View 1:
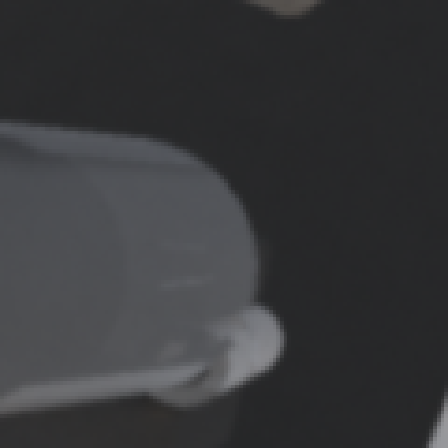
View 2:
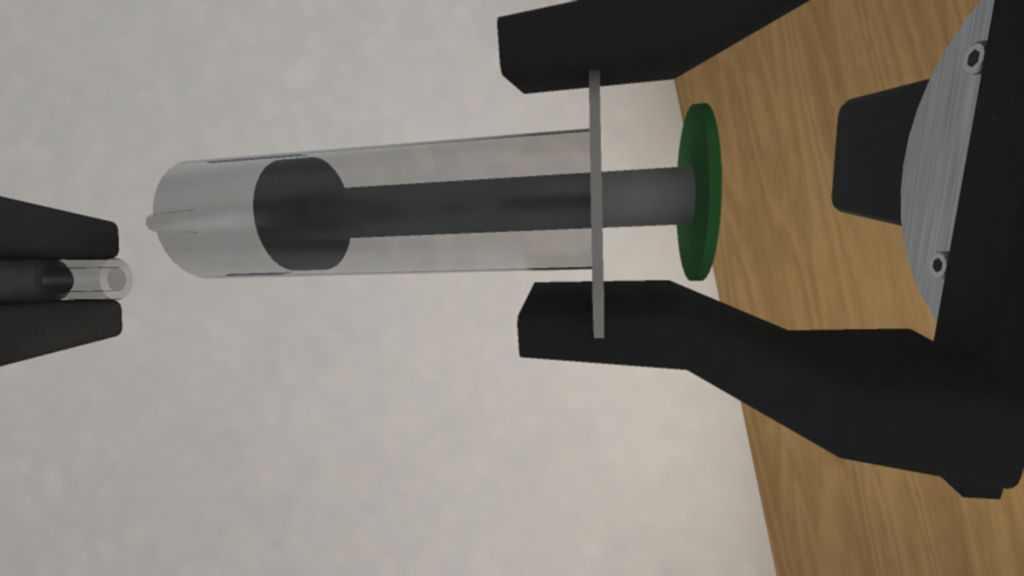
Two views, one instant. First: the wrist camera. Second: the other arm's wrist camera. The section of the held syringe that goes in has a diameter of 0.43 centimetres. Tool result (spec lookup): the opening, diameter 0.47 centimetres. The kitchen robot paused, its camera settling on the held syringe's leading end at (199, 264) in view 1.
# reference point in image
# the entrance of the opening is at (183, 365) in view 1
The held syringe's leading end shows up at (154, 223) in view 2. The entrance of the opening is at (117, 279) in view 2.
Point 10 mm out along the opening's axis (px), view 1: (152, 379)
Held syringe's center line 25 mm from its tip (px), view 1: (36, 267)
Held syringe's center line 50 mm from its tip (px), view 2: (393, 210)
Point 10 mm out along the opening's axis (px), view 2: (170, 278)
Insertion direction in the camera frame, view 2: [-1.00, 0.02, -0.05]
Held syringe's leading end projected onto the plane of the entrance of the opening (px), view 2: (118, 223)
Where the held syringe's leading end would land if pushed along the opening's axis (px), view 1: (218, 259)
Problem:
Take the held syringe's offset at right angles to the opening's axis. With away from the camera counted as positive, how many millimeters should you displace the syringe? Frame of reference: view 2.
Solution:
-1.6 mm
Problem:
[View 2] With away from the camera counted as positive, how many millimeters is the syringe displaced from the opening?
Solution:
1.6 mm
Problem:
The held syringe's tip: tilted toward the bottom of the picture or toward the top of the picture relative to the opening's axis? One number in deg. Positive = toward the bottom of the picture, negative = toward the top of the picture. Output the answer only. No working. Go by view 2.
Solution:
1
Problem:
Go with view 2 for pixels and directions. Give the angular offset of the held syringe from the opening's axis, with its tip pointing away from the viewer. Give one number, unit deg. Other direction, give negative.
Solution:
14
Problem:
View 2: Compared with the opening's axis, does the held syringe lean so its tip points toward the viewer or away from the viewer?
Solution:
Away
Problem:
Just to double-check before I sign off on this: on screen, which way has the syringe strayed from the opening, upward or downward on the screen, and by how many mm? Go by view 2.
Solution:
Upward, 10.7 mm
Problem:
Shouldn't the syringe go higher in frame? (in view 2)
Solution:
No
